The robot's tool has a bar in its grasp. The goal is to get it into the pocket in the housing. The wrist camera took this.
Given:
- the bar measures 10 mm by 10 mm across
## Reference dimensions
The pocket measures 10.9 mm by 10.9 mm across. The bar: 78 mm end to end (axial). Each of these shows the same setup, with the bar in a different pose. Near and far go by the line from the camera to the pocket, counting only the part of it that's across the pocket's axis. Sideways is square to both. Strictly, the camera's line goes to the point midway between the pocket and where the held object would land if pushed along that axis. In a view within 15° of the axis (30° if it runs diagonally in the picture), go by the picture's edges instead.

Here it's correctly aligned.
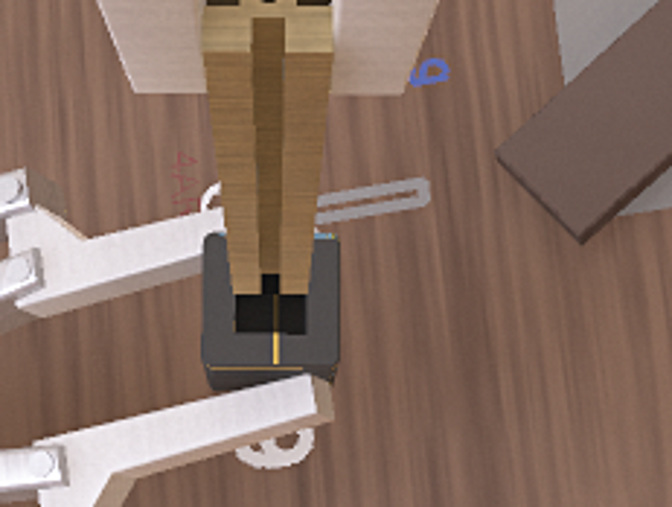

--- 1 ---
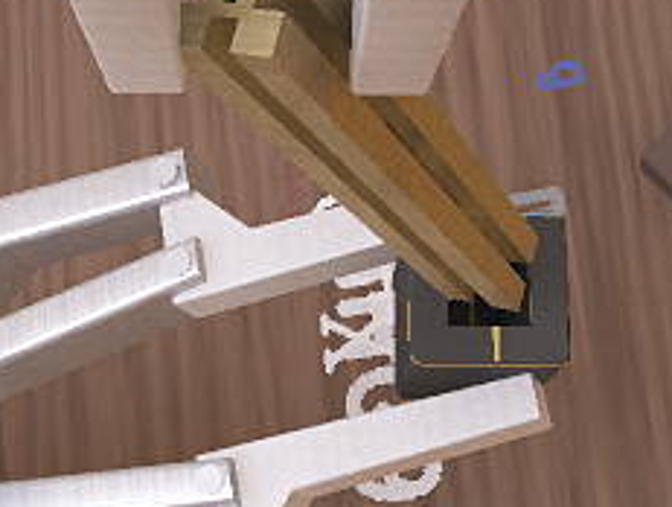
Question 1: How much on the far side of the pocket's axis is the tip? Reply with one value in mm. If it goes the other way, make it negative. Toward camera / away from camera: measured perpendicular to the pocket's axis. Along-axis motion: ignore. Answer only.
+1.3

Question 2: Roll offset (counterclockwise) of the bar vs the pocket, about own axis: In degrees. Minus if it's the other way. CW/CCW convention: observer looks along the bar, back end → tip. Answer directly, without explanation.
-17

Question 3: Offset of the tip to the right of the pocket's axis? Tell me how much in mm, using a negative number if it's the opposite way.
-0.9
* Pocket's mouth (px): (489, 285)
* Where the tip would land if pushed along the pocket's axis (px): (487, 274)

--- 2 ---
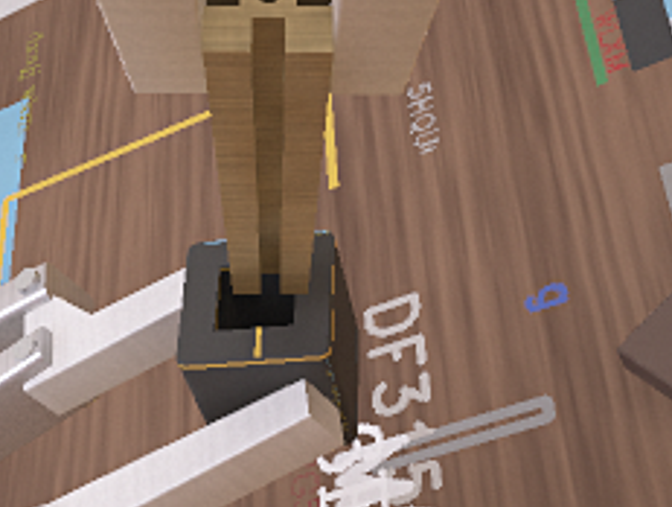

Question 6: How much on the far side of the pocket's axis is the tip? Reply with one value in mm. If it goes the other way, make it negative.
+2.7

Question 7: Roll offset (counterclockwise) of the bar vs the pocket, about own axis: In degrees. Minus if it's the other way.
0

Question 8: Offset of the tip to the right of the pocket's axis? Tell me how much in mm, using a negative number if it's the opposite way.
+3.5
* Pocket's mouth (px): (255, 295)
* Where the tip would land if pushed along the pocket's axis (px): (275, 272)

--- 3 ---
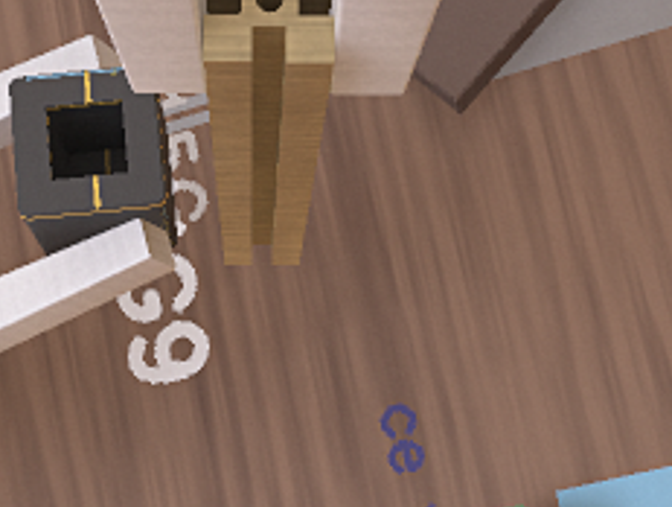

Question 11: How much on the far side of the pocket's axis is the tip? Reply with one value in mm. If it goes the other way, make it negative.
-20.5

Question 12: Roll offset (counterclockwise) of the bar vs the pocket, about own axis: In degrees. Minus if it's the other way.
-6

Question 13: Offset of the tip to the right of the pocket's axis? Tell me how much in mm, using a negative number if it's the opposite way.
+20.8
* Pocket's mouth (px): (86, 139)
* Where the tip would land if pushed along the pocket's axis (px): (262, 242)

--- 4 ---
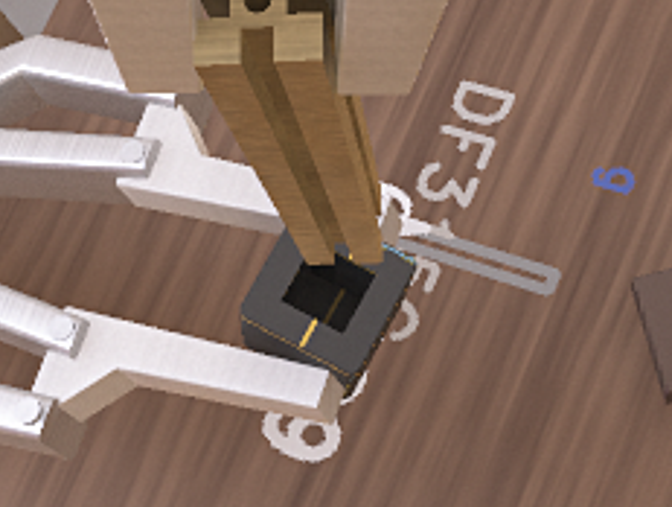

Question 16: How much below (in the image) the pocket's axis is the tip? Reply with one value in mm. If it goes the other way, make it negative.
-1.8

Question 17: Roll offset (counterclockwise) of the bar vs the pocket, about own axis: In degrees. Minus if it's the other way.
+29

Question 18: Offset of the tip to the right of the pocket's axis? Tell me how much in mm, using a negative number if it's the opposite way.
+1.1
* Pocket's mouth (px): (328, 286)
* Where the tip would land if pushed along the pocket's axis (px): (335, 275)

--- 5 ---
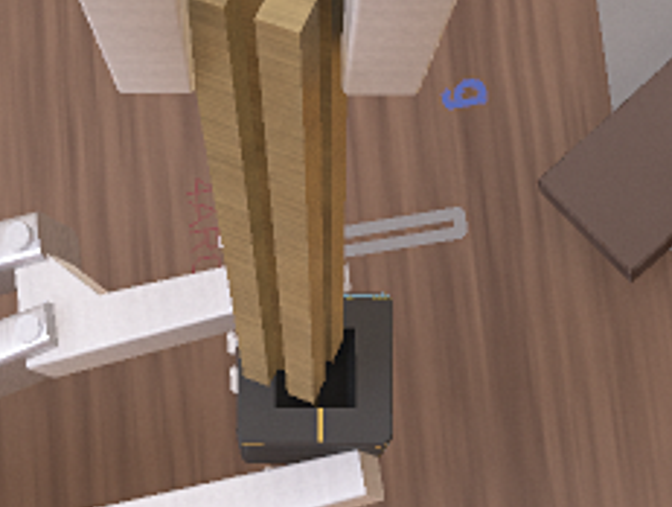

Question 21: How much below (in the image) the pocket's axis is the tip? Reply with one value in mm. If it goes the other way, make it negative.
-0.6

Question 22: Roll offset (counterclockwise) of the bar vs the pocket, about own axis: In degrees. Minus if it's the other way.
-23

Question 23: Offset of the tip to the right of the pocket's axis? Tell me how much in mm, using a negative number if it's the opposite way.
-3.0
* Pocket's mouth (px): (315, 367)
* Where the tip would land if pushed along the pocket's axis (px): (293, 363)

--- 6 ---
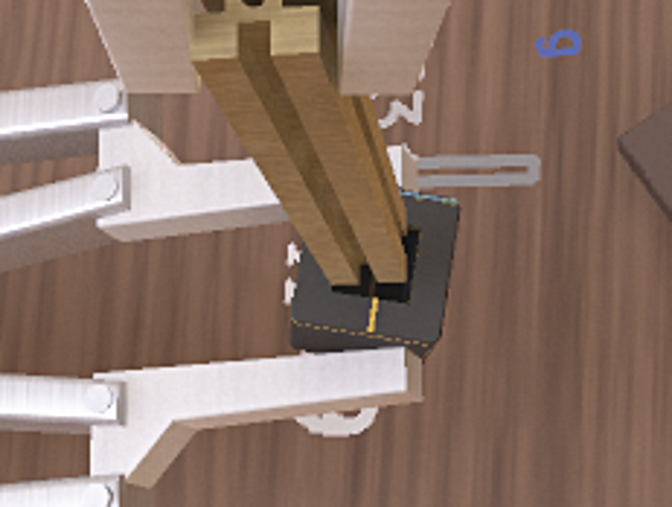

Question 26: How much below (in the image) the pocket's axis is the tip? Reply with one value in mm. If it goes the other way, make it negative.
-0.3

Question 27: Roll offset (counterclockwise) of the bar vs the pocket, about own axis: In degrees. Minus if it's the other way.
+9

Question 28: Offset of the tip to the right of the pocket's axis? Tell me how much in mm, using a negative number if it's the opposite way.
-1.5
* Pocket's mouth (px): (376, 259)
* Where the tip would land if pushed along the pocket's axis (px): (365, 257)

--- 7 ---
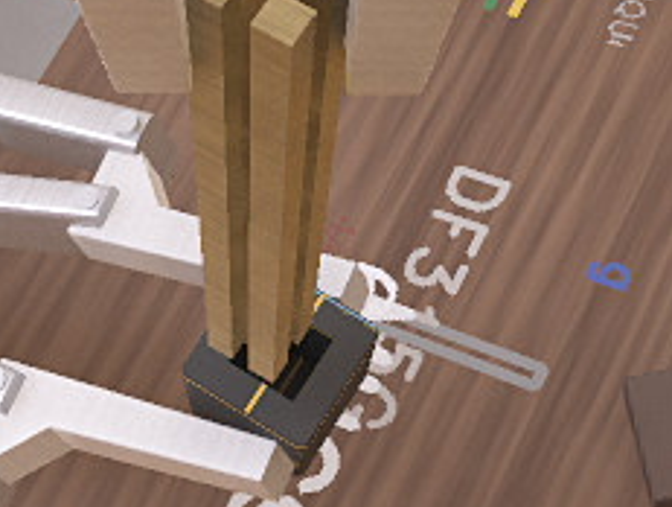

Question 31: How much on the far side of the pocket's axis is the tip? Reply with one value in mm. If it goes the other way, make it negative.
-0.9

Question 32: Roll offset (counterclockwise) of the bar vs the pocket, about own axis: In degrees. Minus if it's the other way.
+1

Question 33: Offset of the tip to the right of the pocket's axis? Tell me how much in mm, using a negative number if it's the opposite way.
-2.8
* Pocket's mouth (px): (280, 349)
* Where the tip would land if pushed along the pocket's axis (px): (260, 355)
